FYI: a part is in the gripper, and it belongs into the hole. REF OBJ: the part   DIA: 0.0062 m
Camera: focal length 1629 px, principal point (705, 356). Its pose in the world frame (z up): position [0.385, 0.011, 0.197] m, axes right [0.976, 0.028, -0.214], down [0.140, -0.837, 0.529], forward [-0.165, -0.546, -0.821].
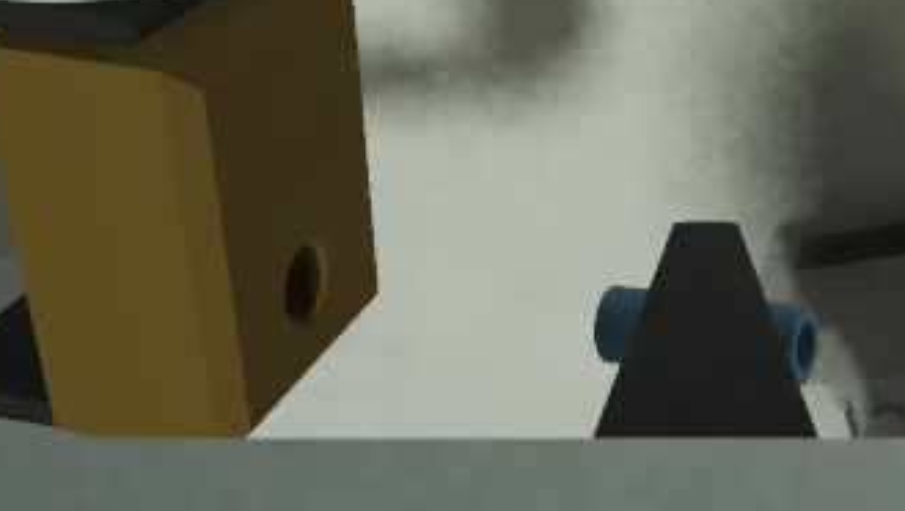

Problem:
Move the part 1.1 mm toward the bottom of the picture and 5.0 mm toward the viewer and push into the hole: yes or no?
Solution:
No. Tilt the part's tail end 3 deg toward the bottom of the picture and 11 deg away from the viewer, pivoting on its tip. Then make that move, and slide it straight in.

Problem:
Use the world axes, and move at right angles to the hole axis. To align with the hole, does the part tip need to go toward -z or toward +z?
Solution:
+z

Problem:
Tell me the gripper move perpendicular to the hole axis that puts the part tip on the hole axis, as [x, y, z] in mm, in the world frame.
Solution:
[-0.3, 1.8, 4.7]

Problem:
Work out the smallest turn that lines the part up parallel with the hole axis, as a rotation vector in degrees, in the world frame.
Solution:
[0, 7, -8]

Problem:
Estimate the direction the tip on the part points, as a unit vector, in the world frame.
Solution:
[-0.97, -0.14, -0.18]

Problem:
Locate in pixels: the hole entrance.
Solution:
(306, 285)

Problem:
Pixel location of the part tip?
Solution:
(612, 324)

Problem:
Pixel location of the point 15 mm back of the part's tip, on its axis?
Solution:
(790, 344)

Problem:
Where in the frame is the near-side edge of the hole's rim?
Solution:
(288, 282)

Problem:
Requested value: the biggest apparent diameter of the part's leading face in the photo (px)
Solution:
78 px

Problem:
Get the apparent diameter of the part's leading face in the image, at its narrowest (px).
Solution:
34 px

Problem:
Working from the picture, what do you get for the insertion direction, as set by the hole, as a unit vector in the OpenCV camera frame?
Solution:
[-0.96, -0.17, 0.21]

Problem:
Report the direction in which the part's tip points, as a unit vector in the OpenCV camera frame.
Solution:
[-0.92, -0.11, 0.38]

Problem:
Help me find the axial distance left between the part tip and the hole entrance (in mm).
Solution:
23.8 mm

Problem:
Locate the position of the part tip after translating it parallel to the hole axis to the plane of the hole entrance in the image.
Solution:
(335, 277)
